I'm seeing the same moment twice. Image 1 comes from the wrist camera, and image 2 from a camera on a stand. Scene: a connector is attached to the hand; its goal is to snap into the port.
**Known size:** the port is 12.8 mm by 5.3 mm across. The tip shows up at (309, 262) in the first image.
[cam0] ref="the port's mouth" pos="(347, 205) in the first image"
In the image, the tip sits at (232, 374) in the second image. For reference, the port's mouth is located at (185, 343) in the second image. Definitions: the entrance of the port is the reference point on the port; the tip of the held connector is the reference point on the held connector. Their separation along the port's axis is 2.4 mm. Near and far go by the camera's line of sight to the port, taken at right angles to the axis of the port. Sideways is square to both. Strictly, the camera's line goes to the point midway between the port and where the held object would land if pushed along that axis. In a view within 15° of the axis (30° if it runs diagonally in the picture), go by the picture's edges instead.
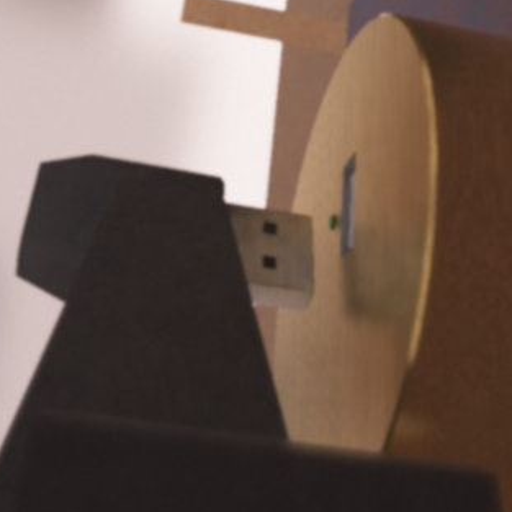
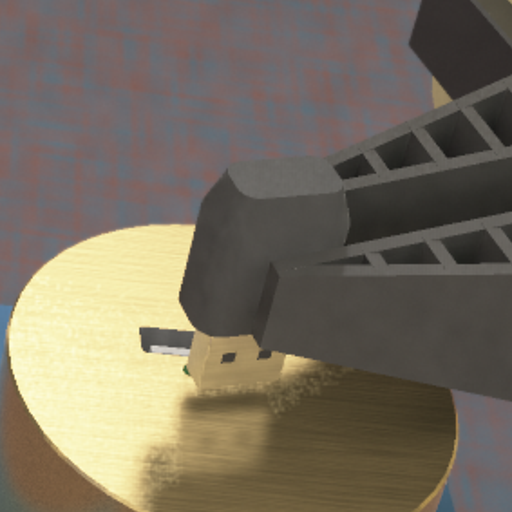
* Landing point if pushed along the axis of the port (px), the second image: (228, 387)
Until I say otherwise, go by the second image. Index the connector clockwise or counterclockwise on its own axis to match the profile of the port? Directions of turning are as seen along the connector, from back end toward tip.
Clockwise
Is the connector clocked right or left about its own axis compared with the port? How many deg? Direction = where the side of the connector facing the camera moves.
Right, 15°
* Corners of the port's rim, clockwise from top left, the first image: (355, 149), (353, 246), (339, 261), (343, 168)
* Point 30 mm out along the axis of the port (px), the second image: (226, 179)
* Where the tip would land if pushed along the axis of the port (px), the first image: (327, 265)
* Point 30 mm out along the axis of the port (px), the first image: (102, 163)
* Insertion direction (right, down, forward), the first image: [0.97, 0.18, 0.14]
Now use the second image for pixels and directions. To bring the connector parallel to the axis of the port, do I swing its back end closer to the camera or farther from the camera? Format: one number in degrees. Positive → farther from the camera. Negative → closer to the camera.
0
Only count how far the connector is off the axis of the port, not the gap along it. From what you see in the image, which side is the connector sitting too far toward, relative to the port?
The right
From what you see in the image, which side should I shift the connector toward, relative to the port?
The left
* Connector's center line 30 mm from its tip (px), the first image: (70, 224)
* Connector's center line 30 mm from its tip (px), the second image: (277, 207)
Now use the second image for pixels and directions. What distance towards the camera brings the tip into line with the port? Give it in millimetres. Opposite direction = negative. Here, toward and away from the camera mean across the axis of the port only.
-6
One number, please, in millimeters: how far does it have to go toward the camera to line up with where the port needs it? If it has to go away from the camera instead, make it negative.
-6 mm
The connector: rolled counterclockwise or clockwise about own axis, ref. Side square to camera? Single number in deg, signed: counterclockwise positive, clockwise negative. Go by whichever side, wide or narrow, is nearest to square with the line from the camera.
+33
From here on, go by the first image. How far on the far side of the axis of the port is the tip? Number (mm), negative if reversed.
+5
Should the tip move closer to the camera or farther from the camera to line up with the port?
Closer
